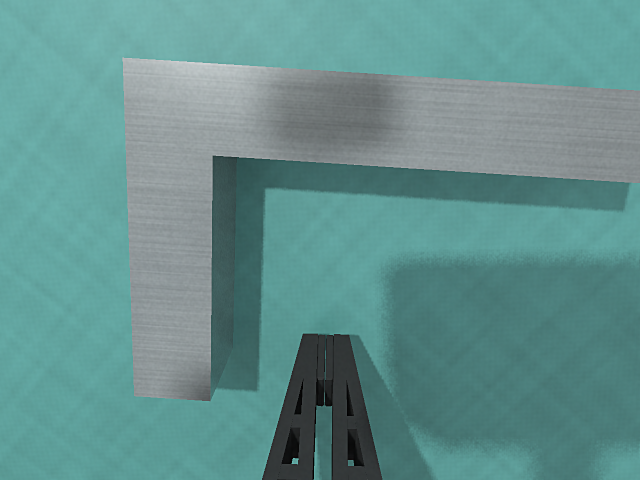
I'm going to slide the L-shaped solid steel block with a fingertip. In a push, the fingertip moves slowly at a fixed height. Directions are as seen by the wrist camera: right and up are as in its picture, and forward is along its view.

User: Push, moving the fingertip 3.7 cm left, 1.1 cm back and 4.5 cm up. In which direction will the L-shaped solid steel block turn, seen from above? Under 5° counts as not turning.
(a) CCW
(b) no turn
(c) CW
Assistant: c

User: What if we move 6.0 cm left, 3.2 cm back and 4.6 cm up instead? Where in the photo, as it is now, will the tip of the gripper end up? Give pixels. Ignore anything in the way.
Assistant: (58, 173)

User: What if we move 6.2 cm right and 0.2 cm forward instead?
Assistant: (536, 347)
